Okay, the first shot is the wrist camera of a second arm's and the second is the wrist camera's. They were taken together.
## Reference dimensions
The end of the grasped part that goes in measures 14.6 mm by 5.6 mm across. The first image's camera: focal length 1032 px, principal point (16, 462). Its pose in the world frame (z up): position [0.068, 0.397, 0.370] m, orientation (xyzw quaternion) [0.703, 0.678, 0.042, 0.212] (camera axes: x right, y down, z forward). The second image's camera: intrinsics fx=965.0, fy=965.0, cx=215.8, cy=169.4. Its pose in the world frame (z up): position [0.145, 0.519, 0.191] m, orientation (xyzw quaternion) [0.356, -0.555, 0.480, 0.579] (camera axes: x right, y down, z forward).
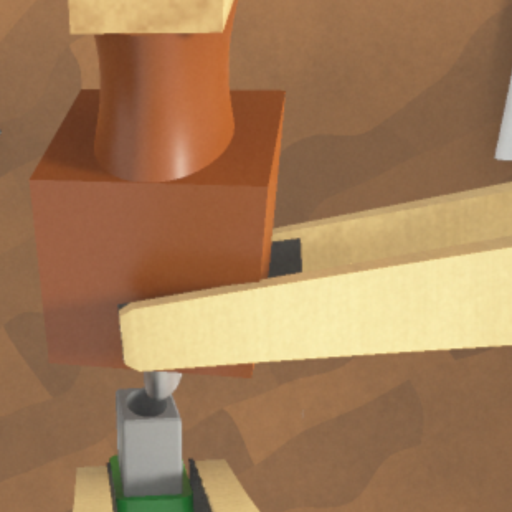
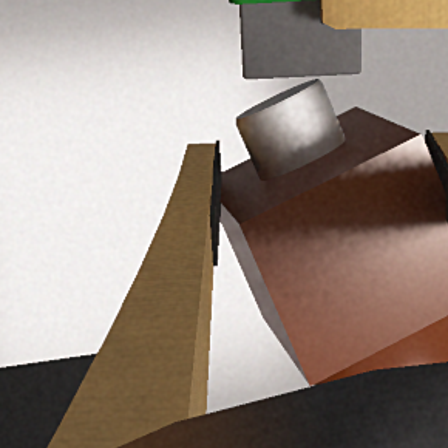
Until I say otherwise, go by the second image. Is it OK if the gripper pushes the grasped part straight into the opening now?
No. Swing the grasped part's tail end 20 degrees left, pivoting on its tip. Roll it 14 degrees counterclockwise, as seen from its tail end. Move the grasped part 4 mm right and 3 mm to the far side. Then slide it straight in.

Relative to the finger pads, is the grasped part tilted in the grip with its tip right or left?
left

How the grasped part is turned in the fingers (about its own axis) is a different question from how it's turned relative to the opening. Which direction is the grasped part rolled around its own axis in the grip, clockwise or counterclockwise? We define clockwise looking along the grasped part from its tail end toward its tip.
clockwise
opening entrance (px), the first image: (146, 402)
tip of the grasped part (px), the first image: (164, 373)
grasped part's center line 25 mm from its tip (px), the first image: (164, 220)
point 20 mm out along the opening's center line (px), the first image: (141, 266)
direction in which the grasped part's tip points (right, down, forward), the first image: [0.09, 0.77, 0.63]
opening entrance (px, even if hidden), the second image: (300, 71)
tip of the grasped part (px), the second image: (277, 98)
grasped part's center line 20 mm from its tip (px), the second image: (326, 214)
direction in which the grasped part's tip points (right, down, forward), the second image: [-0.40, -0.88, -0.27]
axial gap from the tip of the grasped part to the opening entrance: 3 mm
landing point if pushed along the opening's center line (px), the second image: (276, 77)
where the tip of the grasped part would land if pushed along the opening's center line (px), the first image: (164, 394)

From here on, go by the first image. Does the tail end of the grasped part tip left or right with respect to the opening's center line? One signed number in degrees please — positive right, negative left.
1
